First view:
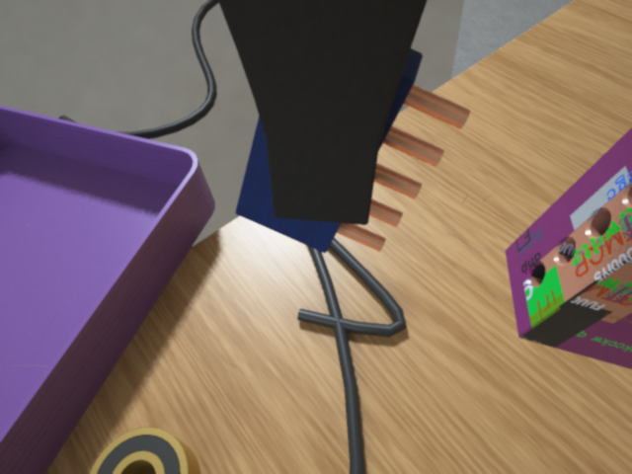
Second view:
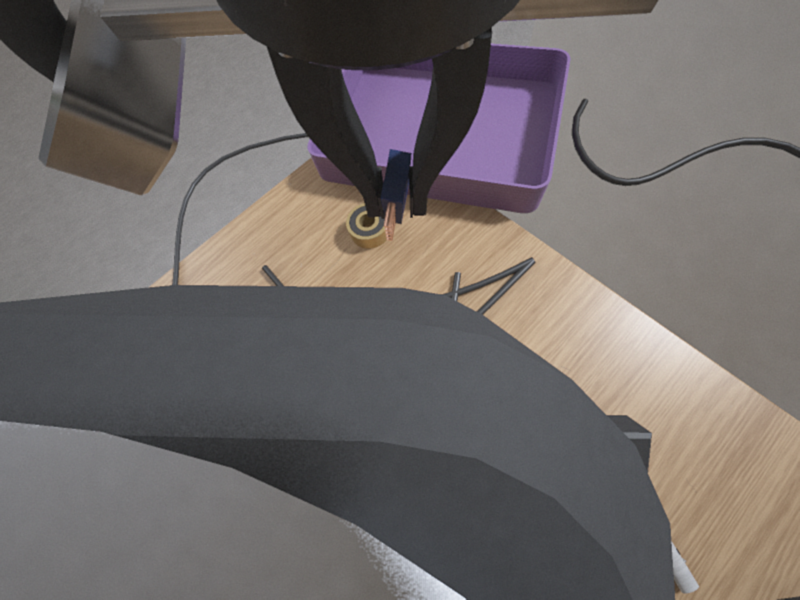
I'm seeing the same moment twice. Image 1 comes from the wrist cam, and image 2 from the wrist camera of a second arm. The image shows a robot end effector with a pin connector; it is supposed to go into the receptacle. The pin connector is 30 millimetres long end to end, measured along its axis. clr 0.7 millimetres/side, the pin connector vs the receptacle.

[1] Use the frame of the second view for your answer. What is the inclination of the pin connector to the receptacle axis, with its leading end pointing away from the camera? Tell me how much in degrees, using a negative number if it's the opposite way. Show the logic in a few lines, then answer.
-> Leading end at [388, 234]
30 mm back along its center line: [400, 170]
If it were straight, that would be at [389, 169]
The difference has a component of 0.4 px closer to the camera
At about 0.84 px/mm, that's 0.4 / 0.84 = 0.5 mm
Its tail end leans asin(0.5 / 30) = 1° that way, so its leading end points farther from the camera
So: 1
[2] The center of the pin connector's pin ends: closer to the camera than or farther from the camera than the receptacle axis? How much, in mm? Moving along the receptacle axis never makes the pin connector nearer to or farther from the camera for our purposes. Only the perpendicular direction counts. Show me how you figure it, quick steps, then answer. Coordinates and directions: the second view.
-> The second view: leading end at [388, 234], receptacle at [374, 293]
The first view: leading end at [417, 191], receptacle at [597, 223]
Let g be the gap along the axis, d the offset away from the second view's camera, and s the offset to the right in the second view
s ≈ 5.8 mm
In the second view it looks 27.3 mm out along the axis: 1.0 g - 0.02 d = 27.3
In the first view it looks 4.3 mm across the axis (down is positive): 0.84 d - 0.55 s = 4.3
Solving: g = 27.5 mm, d = 8.9 mm
So: 8.9 mm farther
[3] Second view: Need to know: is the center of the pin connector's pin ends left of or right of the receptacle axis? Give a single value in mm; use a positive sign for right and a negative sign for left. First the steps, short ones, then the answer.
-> Leading end at [388, 234], receptacle at [374, 293]
Gap along the axis ≈ 27.4 mm
Pushed straight in, it lands at [387, 294]
Its miss has a component of 12.9 px right
Scale that way ≈ 2.25 px/mm
Offset = 12.9 / 2.25 = 5.7 mm
So: 5.7
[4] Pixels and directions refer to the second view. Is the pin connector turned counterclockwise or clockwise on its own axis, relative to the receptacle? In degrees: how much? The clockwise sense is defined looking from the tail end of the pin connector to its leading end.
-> 2° counterclockwise
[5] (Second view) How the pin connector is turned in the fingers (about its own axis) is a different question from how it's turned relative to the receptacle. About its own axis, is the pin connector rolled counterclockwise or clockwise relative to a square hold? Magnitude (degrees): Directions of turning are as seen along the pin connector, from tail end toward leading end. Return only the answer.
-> 3° counterclockwise
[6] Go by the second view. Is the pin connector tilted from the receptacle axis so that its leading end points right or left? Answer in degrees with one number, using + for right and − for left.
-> -10
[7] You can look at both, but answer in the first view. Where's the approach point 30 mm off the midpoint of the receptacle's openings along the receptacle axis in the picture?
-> [429, 168]
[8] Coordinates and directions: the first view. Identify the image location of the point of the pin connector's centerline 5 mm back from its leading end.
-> [392, 179]
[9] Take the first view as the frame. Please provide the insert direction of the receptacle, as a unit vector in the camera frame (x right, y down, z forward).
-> [0.95, 0.28, 0.13]
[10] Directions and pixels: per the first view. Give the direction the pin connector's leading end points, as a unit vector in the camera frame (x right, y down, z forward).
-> [0.91, 0.40, 0.02]
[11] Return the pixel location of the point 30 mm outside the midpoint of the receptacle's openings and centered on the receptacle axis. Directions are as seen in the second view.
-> [375, 224]
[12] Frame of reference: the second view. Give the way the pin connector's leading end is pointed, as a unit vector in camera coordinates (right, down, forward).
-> [-0.18, 0.98, 0.01]
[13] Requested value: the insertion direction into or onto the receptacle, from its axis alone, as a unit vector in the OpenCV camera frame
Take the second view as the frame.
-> [-0.01, 1.00, 0.00]
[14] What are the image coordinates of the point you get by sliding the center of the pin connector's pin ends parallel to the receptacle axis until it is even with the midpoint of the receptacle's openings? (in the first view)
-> [554, 234]
